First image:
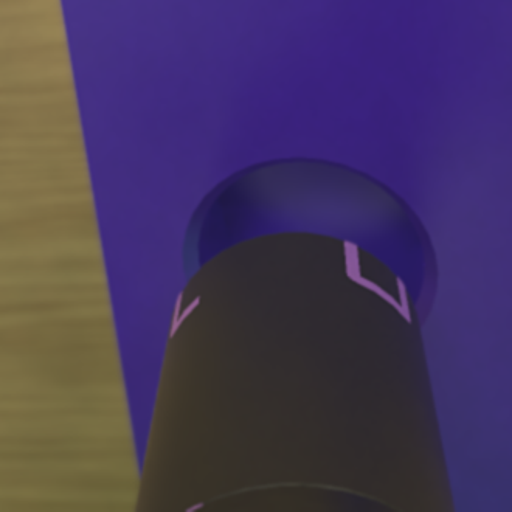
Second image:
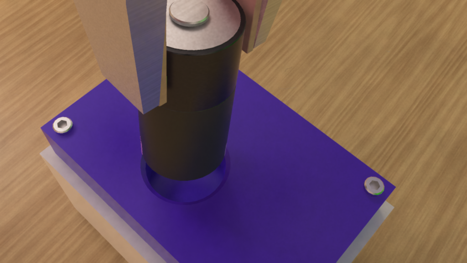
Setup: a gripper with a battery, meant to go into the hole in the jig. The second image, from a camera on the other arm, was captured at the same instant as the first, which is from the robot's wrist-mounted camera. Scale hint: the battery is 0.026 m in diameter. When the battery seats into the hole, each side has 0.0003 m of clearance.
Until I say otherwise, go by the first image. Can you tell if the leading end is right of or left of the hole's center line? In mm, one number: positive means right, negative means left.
0.0
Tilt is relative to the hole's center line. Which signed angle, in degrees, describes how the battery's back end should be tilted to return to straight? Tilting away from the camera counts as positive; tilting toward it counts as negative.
+4°
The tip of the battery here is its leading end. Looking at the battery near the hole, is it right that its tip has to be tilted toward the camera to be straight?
Yes
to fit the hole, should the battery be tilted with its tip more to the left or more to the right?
right
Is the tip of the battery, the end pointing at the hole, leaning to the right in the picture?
No
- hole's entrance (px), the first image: (308, 270)
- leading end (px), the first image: (294, 339)
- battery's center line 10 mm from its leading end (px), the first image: (294, 411)
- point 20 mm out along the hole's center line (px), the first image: (283, 403)
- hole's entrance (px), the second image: (185, 162)
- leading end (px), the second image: (183, 145)
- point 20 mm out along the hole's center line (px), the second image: (182, 131)
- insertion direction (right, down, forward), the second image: [-0.05, 0.51, 0.86]
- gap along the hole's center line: 11.6 mm
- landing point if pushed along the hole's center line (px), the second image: (185, 162)
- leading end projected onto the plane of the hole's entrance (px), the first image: (308, 269)
